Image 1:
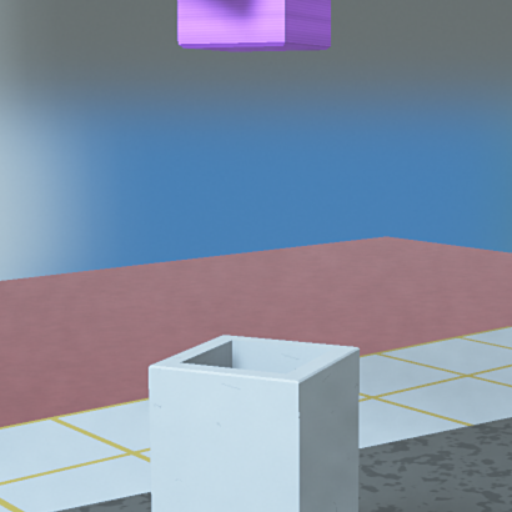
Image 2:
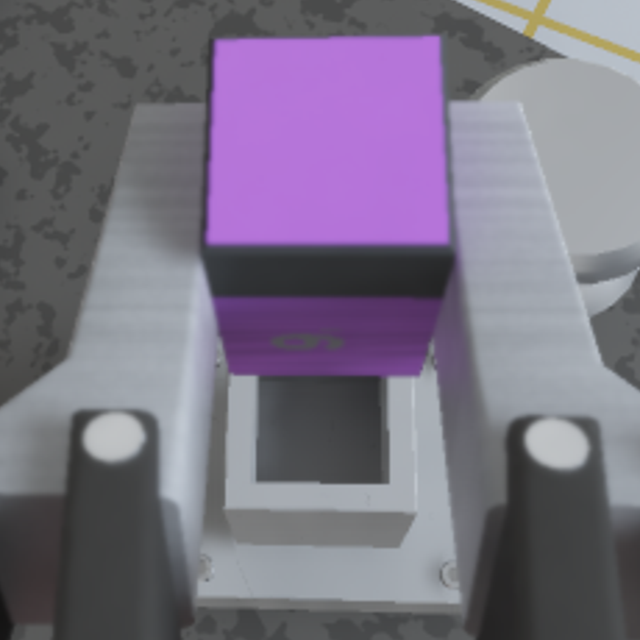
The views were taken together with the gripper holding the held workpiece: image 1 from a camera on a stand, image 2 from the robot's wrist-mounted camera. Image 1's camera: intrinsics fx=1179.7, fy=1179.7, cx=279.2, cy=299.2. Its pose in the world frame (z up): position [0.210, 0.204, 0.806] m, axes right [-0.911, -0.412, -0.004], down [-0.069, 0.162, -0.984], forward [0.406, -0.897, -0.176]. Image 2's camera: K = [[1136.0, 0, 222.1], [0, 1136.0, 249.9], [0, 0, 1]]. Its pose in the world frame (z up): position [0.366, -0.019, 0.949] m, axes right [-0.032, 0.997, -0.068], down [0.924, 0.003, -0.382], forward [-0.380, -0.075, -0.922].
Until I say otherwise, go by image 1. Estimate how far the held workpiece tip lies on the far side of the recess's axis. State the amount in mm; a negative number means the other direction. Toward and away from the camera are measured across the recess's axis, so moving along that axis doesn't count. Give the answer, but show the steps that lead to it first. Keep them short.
Image 1: leading end at [256, 49], recess at [257, 355]
Image 2: leading end at [324, 289], recess at [319, 415]
Let g be the gap along the axis, d the offset away from image 1's camera, and s the offset to the right in image 1
s ≈ 0.2 mm
In image 1 it looks 62.3 mm out along the axis: 0.97 g + 0.22 d = 62.3
In image 2 it looks -0.1 mm across the axis (right is positive): -0.88 d - 0.47 s = -0.1
Solving: g = 64.2 mm, d = 0.0 mm
=> 0.0

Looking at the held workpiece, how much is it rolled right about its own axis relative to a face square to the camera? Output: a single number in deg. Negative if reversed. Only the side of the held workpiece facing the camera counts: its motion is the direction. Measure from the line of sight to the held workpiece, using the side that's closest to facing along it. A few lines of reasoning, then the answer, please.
Across its leading end, its midline runs from [209, 50] to [305, 48]
Square to the camera, that would run from [203, 49] to [309, 49]
So it's rolled about 25° left
=> -25
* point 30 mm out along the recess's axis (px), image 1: [256, 215]
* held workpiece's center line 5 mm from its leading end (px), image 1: [256, 23]
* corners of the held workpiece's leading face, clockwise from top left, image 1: [183, 48], [283, 46], [325, 50], [232, 51]
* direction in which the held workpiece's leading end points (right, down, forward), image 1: [0.00, 0.99, 0.17]
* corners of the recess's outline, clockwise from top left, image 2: [253, 349], [386, 350], [390, 484], [250, 482]
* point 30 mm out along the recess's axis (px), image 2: [321, 367]
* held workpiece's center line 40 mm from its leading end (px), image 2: [326, 141]
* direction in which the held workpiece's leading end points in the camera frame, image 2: [0.08, 0.38, 0.92]
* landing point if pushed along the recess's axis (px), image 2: [319, 414]
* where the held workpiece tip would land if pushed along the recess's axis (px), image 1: [258, 355]
